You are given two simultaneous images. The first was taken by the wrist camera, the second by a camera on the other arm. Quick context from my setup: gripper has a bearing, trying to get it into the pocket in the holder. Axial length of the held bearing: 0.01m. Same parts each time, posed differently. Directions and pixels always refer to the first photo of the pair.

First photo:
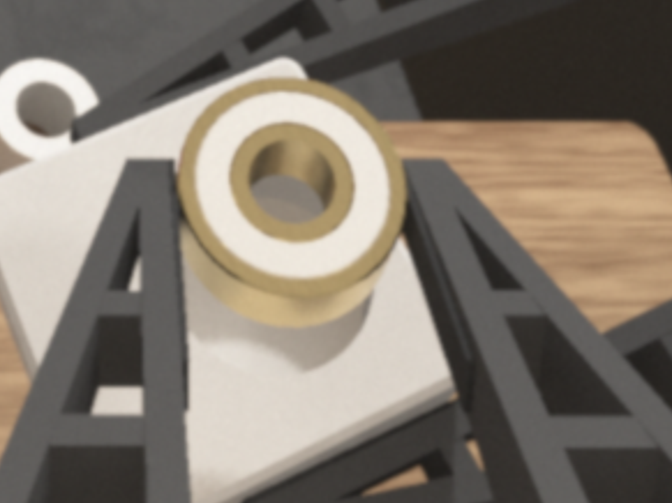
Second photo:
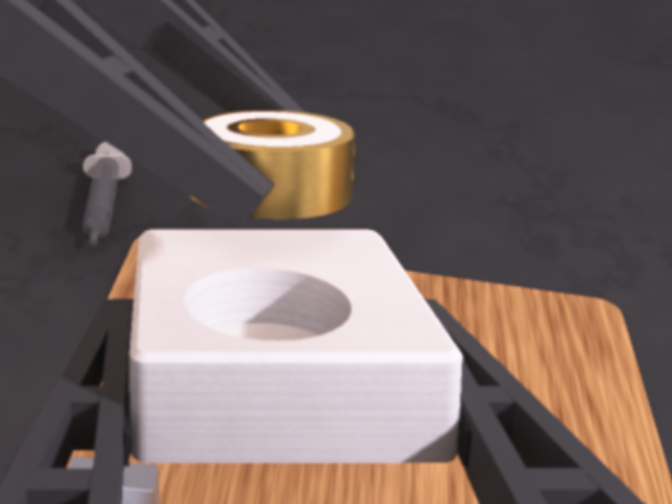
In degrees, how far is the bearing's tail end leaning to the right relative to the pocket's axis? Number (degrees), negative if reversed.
0

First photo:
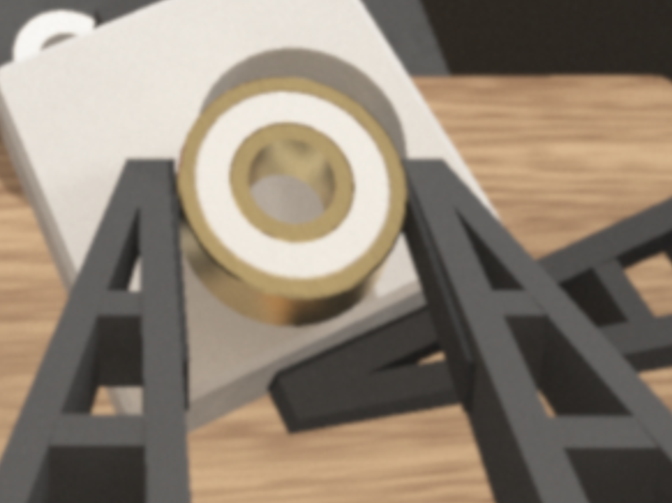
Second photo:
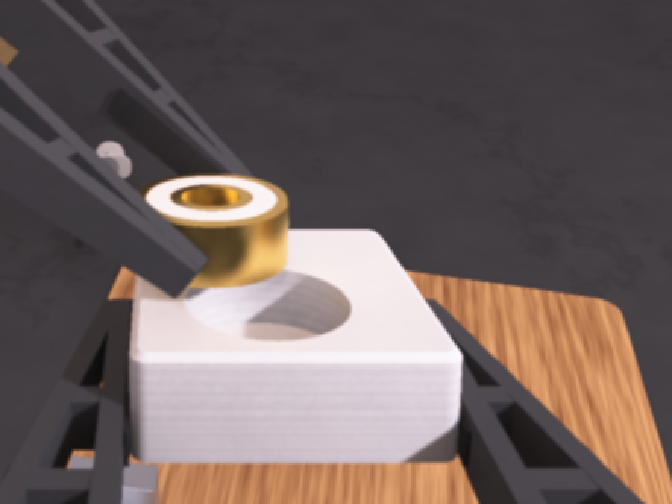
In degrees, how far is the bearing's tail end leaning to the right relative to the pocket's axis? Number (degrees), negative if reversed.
1

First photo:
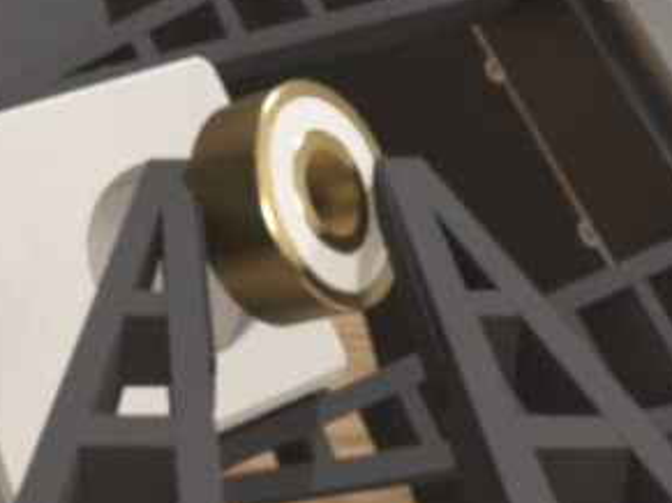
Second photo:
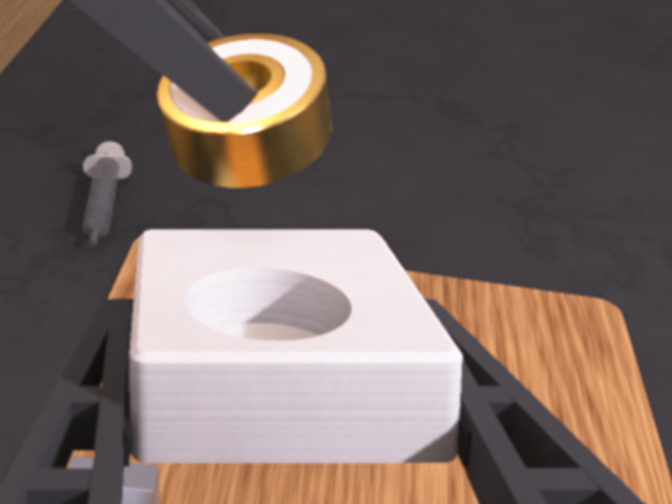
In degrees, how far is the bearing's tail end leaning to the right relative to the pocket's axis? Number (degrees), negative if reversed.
26

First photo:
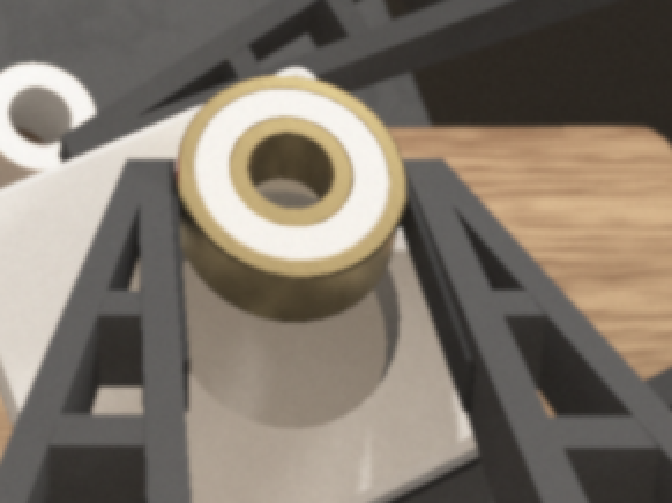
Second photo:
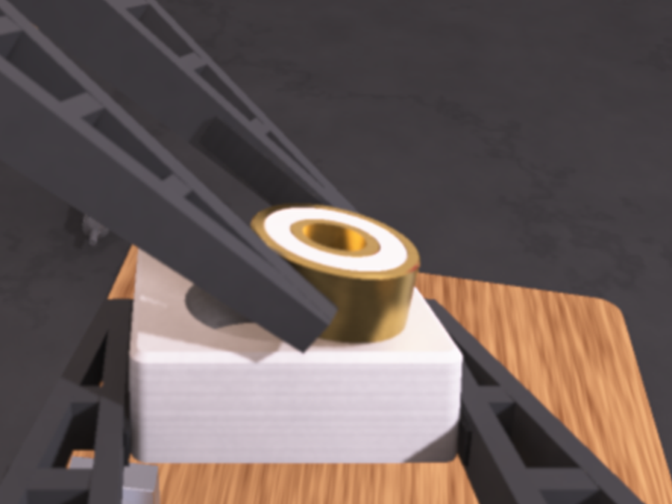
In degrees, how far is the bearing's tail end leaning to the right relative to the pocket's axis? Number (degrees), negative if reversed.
-3
